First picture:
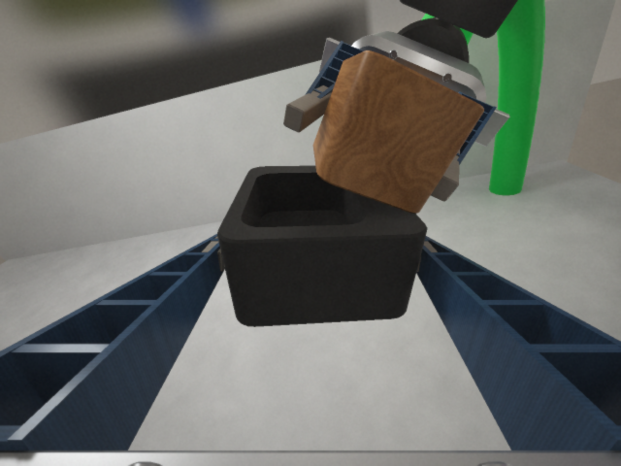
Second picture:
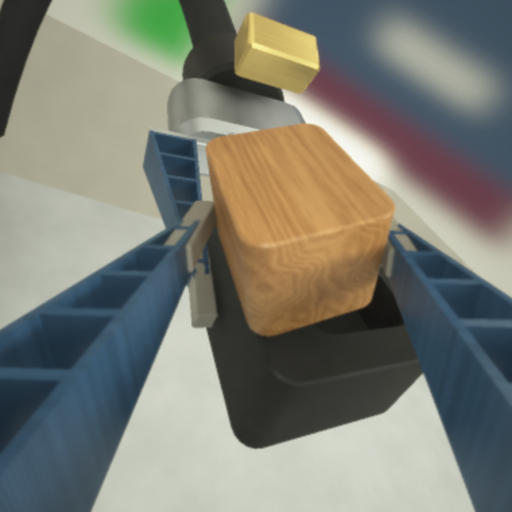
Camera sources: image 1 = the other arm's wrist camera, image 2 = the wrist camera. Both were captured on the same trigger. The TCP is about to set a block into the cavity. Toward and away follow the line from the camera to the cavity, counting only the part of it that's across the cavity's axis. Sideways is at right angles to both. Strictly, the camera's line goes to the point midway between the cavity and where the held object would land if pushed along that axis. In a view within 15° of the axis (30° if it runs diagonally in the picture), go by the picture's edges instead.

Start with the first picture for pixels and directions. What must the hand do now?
Swing the block's tail end 20.7° to the left, pivoting on its leading end. Shift the block 22.5 mm to the left and 4.5 mm toward the viewer. Then push it straight in.
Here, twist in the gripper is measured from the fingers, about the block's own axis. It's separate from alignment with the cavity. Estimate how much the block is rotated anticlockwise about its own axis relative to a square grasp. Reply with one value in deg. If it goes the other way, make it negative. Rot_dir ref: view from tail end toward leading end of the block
21.3
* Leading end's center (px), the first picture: (358, 174)
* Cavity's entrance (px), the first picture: (302, 193)
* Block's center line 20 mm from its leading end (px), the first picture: (382, 125)
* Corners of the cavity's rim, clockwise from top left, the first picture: (258, 173), (343, 172), (371, 224), (236, 228)
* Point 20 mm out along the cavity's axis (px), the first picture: (301, 142)
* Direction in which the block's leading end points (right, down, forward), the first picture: [-0.36, 0.81, 0.47]
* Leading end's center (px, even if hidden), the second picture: (288, 259)
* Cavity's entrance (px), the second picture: (332, 269)
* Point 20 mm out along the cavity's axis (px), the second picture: (355, 228)
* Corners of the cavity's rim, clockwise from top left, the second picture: (258, 221), (342, 225), (416, 324), (317, 337)
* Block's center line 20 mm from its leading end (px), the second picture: (289, 213)
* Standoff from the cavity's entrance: 6.9 mm
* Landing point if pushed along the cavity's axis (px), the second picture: (281, 273)
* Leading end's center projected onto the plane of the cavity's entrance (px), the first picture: (357, 190)
